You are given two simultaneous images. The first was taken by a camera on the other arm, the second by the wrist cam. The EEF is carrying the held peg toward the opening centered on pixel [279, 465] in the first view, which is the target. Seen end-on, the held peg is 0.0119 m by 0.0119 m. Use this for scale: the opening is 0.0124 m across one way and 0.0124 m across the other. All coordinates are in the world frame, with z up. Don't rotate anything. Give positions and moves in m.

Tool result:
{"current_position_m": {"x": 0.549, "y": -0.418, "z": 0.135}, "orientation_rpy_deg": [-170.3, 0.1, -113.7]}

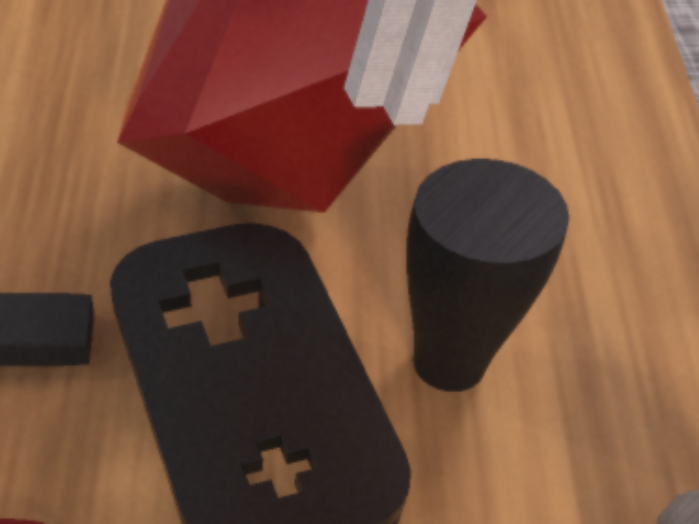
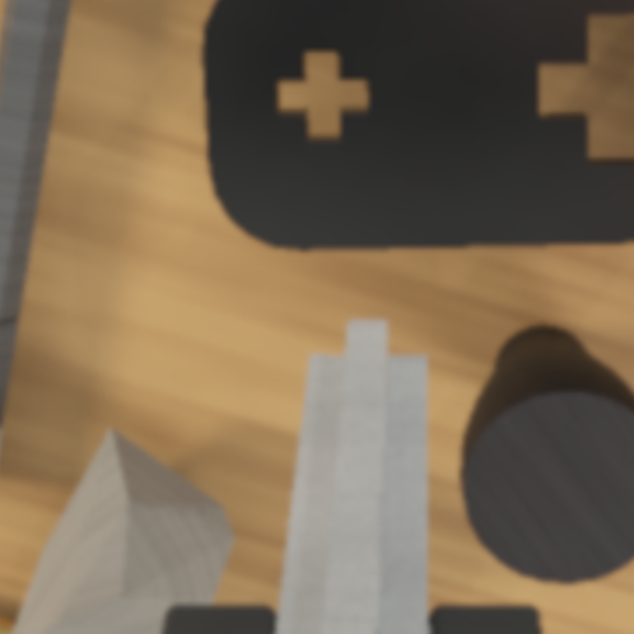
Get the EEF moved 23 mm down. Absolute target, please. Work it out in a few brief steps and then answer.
Now at {"x": 0.549, "y": -0.418, "z": 0.135}
Move by {"x": 0.000, "y": 0.000, "z": -0.023}
x: 0.549 + 0.000 = 0.549
y: -0.418 + 0.000 = -0.418
z: 0.135 - 0.023 = 0.112
=> {"x": 0.549, "y": -0.418, "z": 0.112}
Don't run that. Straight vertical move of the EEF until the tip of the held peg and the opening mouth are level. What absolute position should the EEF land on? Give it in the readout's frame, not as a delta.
{"x": 0.549, "y": -0.418, "z": 0.068}
